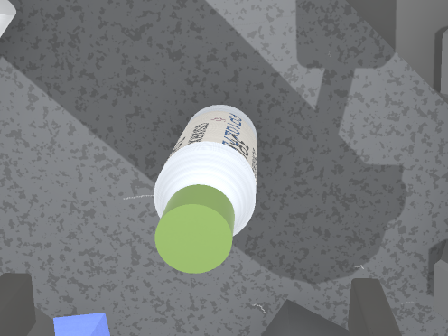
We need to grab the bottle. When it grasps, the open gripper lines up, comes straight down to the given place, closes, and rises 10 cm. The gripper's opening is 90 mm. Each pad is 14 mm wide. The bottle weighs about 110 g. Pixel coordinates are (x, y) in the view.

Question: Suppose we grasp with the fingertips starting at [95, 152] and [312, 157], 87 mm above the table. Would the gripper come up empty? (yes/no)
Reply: yes
